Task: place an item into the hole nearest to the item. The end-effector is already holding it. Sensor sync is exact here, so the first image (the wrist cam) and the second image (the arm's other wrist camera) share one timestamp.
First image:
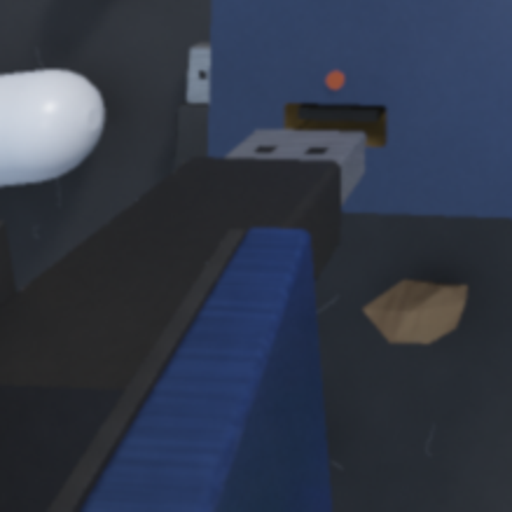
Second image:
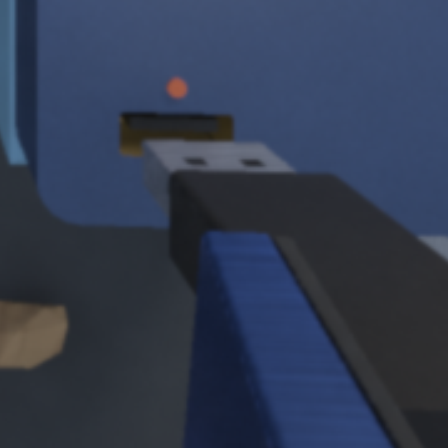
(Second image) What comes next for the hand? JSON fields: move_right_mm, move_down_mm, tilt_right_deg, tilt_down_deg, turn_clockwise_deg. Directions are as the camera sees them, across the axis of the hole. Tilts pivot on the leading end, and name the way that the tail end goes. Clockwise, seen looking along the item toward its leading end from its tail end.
{"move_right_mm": 0.0, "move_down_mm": -0.1, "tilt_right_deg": -1, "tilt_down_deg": 0, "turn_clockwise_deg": 0}
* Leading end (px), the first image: (310, 151)
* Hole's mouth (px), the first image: (335, 124)
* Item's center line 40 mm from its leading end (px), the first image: (67, 413)
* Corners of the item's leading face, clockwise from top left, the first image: (256, 128), (366, 131), (365, 173), (255, 170)
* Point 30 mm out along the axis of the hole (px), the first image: (210, 254)
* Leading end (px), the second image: (201, 163)
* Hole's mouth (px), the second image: (176, 135)
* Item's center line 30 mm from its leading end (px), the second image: (367, 336)
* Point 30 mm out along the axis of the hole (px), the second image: (305, 273)
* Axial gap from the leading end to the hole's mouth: 7.9 mm
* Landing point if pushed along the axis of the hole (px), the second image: (176, 136)
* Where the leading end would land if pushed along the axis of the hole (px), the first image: (335, 125)
